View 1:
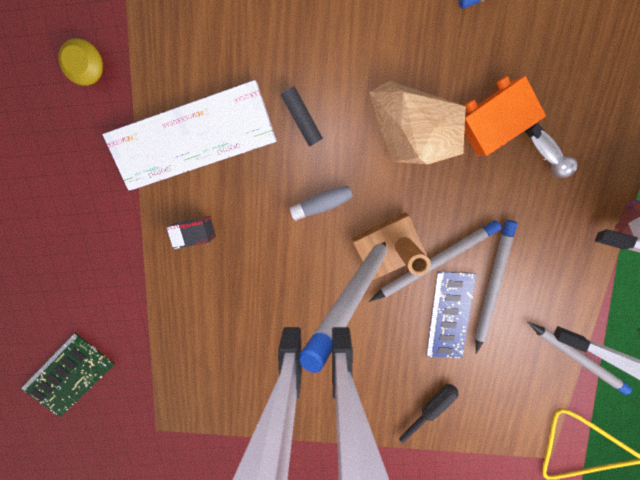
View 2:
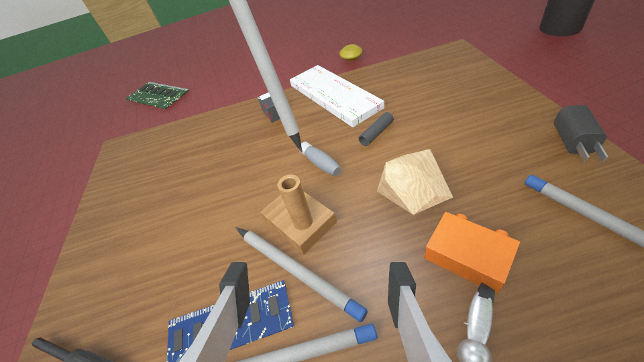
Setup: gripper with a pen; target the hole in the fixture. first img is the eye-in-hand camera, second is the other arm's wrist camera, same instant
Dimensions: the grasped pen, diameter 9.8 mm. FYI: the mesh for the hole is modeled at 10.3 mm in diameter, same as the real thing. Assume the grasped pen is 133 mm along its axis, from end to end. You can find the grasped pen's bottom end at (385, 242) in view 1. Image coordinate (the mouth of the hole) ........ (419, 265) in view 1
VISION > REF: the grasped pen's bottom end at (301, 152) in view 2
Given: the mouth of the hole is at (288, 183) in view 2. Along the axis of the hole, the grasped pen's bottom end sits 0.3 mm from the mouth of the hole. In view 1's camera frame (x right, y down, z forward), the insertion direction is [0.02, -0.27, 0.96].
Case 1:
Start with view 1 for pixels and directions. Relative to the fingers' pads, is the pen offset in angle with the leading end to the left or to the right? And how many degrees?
21° right

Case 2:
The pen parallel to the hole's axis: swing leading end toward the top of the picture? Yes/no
no

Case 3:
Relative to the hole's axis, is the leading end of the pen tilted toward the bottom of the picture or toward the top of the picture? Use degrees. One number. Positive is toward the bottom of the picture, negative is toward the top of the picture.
-5

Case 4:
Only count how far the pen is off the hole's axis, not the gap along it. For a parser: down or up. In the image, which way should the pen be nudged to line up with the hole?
down

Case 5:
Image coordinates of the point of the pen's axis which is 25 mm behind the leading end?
(377, 255)

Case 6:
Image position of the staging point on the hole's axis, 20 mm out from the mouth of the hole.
(427, 275)

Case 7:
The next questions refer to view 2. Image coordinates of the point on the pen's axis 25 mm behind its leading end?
(289, 122)

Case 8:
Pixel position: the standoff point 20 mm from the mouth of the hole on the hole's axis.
(281, 162)

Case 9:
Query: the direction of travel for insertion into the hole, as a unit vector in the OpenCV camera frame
[0.16, 0.66, 0.74]

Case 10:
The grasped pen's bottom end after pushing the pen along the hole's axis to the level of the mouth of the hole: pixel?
(301, 152)

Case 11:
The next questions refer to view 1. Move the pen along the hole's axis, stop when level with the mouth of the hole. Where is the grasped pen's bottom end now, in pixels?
(384, 242)

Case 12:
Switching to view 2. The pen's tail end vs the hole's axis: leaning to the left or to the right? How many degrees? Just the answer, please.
5° left

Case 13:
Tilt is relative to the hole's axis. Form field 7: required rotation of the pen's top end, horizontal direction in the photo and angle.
Right, 5°

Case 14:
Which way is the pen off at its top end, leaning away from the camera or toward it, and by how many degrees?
Away from the camera, 21°

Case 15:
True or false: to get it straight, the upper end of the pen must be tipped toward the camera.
True
